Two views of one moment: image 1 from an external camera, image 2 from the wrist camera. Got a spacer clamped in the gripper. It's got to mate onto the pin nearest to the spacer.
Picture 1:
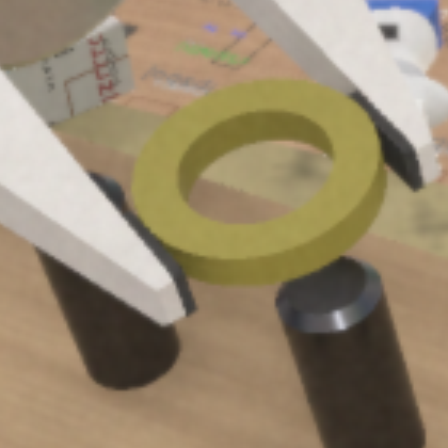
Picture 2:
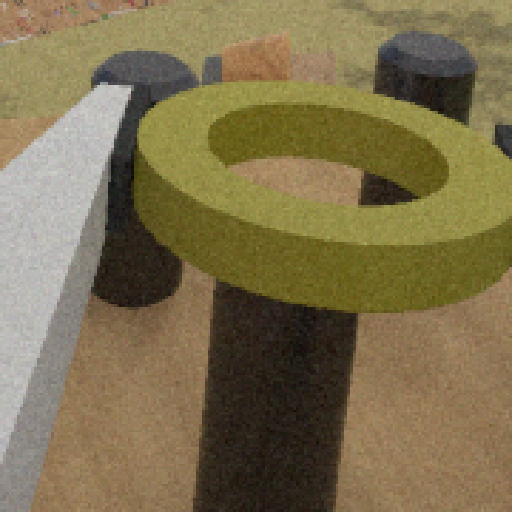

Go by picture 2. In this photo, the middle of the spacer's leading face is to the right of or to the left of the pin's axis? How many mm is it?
Right, 2.2 mm
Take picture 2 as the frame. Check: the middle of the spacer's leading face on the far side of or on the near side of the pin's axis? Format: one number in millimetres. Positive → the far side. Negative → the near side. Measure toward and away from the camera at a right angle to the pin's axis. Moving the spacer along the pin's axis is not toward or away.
-10.7
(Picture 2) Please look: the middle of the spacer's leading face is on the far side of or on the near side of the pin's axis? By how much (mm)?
Near side, 10.7 mm
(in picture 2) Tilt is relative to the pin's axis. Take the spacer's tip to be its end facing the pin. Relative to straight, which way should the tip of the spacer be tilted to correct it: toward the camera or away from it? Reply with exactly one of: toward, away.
away
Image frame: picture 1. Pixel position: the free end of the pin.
(326, 284)
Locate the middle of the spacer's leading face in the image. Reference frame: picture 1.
(264, 196)
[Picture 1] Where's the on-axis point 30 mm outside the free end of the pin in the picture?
(275, 125)
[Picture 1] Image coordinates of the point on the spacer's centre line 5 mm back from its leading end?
(256, 171)
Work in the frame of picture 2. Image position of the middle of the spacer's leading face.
(319, 208)
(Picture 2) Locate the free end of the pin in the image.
(292, 244)
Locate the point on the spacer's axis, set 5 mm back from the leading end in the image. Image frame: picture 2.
(325, 159)
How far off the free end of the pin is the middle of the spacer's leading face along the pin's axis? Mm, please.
10.5 mm
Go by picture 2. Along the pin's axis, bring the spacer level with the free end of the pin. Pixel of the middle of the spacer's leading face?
(307, 306)
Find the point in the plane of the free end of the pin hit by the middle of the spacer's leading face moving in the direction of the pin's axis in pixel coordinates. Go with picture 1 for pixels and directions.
(282, 249)
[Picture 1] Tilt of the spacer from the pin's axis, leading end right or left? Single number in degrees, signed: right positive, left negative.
0
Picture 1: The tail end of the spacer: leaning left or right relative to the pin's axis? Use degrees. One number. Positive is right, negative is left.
0
